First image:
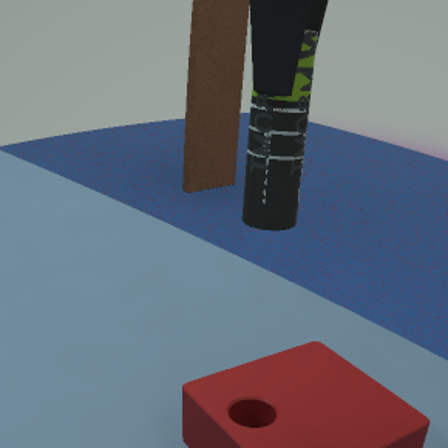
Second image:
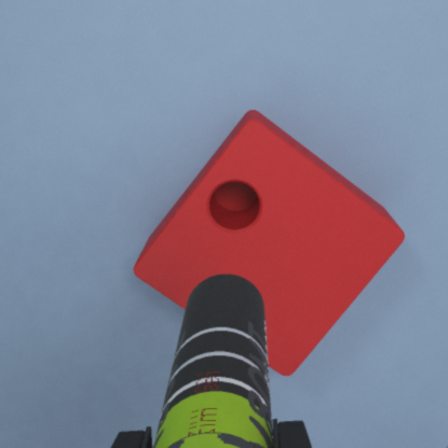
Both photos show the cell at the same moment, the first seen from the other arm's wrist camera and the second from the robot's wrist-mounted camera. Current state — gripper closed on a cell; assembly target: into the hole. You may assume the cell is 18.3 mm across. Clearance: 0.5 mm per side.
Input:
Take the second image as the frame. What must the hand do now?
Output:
It's lined up and straight, so push it straight in.
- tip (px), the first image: (269, 222)
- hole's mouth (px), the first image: (252, 411)
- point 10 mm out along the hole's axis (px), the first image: (254, 391)
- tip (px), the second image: (225, 309)
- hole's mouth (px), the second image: (234, 206)
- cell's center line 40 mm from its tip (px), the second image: (215, 432)
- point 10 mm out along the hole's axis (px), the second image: (233, 214)
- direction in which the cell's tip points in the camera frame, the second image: [-0.07, -0.15, 0.99]
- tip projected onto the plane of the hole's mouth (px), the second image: (234, 206)
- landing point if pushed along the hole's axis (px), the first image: (253, 411)

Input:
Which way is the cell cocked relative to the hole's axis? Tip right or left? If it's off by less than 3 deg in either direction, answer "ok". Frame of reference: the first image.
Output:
ok

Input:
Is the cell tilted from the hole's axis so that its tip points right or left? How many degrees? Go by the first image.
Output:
0 deg
